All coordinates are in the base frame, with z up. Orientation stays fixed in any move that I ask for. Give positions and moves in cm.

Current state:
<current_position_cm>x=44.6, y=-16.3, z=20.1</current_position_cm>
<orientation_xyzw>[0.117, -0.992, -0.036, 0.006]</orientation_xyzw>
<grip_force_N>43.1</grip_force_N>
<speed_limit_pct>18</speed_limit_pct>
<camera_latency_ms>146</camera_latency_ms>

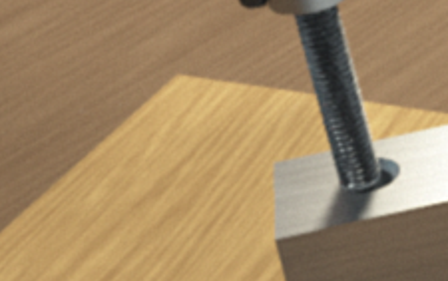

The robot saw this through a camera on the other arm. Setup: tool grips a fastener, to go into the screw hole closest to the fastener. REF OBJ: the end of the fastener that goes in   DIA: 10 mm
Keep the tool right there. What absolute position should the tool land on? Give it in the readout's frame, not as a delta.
x=44.6, y=-16.3, z=20.1
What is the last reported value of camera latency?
146 ms
